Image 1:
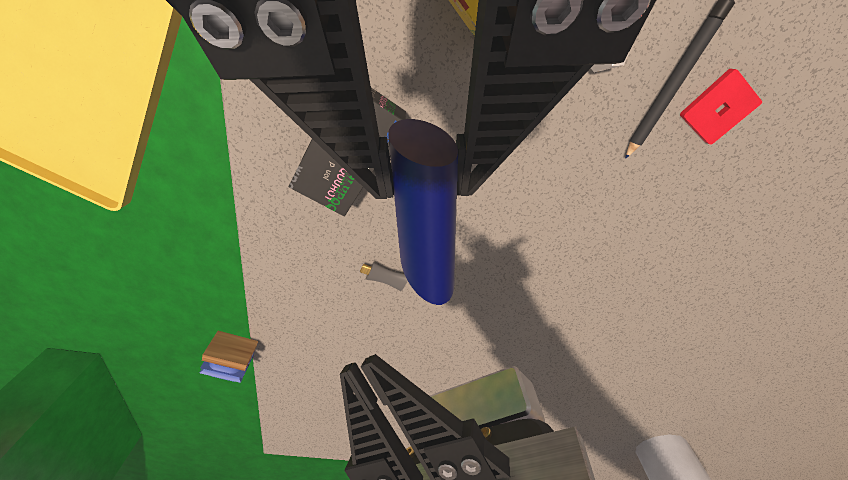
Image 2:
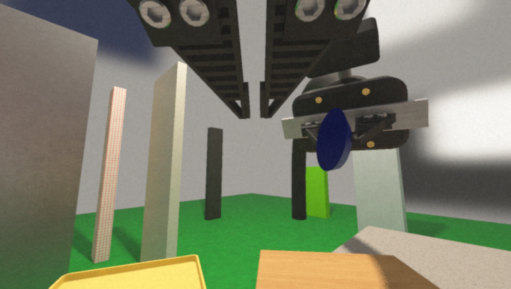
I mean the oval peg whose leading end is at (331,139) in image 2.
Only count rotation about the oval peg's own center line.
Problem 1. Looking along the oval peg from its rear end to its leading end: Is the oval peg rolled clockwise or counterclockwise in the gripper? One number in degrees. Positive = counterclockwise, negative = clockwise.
14
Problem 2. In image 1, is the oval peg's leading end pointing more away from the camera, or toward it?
away
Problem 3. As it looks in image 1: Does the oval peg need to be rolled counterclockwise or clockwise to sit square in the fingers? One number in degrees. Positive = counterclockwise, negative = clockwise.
-14
